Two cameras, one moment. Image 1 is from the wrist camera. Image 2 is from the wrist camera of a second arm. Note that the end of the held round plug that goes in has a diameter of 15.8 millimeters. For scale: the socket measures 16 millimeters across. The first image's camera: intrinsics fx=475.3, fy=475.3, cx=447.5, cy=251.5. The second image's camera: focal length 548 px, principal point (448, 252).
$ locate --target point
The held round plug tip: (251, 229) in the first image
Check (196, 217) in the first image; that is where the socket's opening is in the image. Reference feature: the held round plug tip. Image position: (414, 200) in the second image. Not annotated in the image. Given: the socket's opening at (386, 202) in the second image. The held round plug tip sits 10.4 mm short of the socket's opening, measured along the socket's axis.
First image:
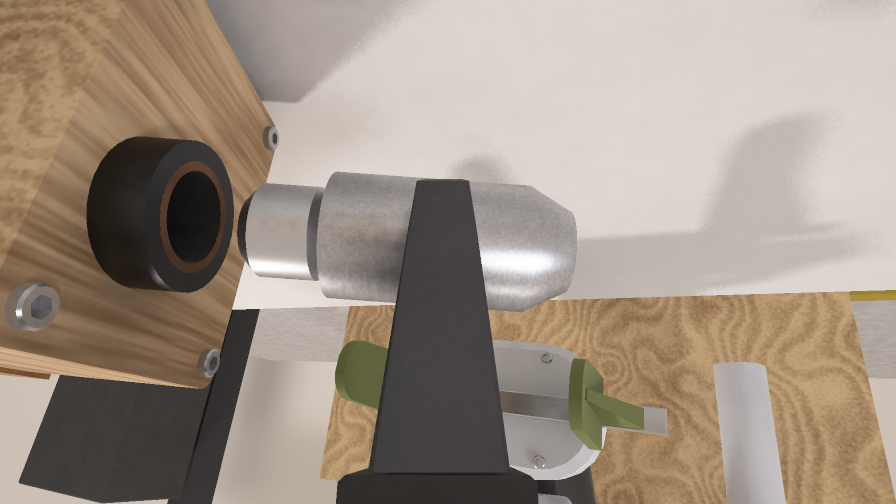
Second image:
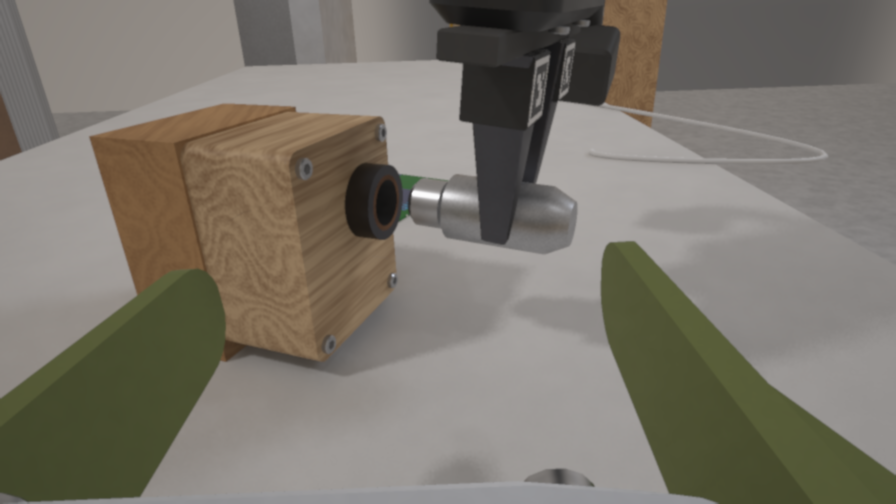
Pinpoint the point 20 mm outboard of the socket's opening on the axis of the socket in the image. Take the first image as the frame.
(310, 227)
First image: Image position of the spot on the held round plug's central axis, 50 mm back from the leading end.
(547, 250)
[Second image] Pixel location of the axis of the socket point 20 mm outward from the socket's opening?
(440, 208)
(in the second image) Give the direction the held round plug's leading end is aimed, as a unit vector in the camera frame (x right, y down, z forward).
[-0.92, -0.17, 0.35]
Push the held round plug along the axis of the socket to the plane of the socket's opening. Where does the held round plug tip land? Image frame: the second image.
(387, 197)
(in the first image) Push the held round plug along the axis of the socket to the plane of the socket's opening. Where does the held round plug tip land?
(191, 224)
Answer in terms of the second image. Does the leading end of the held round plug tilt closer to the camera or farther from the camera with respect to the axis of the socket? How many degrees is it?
Farther, 1°
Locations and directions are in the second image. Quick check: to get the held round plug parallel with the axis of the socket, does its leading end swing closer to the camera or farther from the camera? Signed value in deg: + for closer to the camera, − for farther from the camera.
1
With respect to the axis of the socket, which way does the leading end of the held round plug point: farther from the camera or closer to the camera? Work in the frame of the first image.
Closer
